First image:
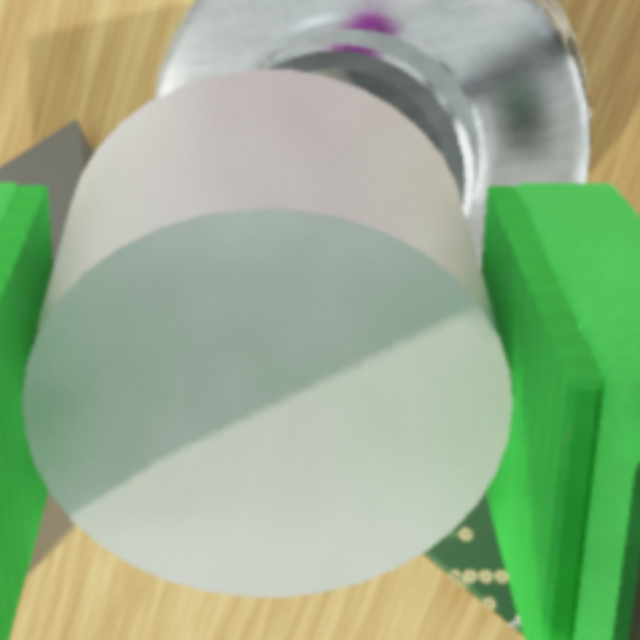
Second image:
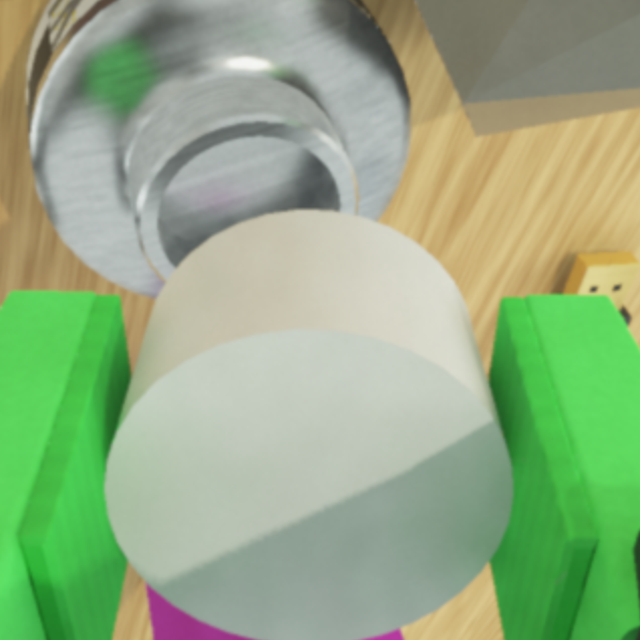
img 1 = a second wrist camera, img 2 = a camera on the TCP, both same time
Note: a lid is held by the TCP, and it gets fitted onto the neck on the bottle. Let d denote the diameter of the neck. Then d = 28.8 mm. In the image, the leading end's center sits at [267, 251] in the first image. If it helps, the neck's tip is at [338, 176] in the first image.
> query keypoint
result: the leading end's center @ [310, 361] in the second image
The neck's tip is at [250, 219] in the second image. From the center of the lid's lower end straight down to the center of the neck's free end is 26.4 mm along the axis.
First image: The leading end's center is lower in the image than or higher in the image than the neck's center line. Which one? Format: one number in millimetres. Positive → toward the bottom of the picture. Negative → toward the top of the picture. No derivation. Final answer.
-0.3
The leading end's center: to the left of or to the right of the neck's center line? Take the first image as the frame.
Left
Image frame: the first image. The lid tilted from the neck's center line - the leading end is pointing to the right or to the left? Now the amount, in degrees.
13.6 degrees left
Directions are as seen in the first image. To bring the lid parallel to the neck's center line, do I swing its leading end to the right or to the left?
Right
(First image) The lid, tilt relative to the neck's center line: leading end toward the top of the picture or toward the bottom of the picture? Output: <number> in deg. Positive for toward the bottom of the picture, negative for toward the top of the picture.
-12.1
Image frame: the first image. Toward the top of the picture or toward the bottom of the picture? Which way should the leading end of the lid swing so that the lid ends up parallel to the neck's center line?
Down
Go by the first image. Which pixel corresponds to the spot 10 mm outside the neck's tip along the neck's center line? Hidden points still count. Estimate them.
[319, 203]
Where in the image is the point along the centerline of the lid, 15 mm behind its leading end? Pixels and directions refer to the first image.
[267, 351]
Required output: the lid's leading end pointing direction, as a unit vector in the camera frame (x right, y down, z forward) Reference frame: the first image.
[0.00, -0.48, 0.88]
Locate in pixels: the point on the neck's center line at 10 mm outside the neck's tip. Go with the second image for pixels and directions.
[266, 268]
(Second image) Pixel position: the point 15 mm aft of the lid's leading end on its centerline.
[309, 446]
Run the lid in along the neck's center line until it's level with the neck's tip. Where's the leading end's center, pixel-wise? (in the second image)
[261, 220]
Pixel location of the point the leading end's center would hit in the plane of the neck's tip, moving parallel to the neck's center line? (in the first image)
[325, 173]
